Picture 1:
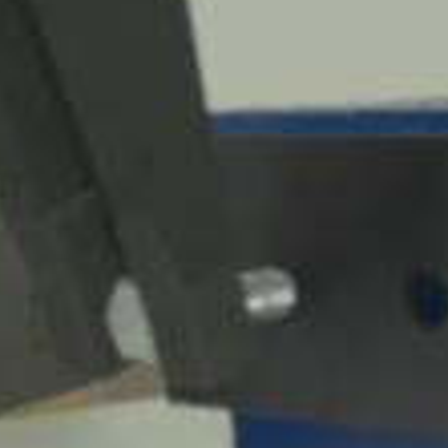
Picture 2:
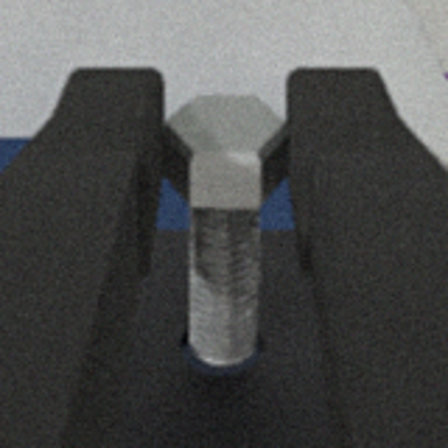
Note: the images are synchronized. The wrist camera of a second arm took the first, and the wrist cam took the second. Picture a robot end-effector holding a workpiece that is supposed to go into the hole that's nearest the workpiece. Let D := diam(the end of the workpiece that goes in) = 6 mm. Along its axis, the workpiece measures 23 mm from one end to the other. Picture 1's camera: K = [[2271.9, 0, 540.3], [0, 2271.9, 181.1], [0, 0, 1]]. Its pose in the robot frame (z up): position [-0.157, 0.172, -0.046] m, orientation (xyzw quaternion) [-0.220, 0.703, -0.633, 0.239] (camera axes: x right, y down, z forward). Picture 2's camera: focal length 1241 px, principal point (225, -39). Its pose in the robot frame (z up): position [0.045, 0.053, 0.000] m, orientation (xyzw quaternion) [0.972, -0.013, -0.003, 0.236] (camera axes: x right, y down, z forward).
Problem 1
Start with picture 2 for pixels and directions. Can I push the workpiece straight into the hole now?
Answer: Yes. It's lined up and straight, so slide it straight in.

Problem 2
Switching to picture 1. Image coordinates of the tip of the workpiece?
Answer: (278, 291)

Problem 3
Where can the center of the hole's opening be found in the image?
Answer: (280, 291)

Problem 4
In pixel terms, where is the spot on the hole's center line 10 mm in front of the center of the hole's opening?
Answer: (221, 303)

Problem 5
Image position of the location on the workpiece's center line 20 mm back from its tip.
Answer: (155, 316)

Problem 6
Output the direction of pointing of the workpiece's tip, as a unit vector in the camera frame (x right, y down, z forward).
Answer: [0.64, -0.11, 0.76]

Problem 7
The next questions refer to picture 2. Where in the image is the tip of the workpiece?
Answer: (223, 342)

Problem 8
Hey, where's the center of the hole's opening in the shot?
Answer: (220, 344)

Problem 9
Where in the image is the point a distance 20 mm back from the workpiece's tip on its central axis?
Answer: (225, 158)

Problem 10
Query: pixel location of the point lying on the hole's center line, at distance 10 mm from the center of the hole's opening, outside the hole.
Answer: (220, 256)

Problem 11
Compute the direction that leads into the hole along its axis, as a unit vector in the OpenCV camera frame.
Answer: [0.00, 0.89, 0.46]

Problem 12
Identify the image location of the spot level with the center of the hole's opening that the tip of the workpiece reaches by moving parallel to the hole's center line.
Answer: (223, 344)

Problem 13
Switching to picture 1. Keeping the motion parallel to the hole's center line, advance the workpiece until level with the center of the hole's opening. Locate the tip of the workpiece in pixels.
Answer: (279, 291)
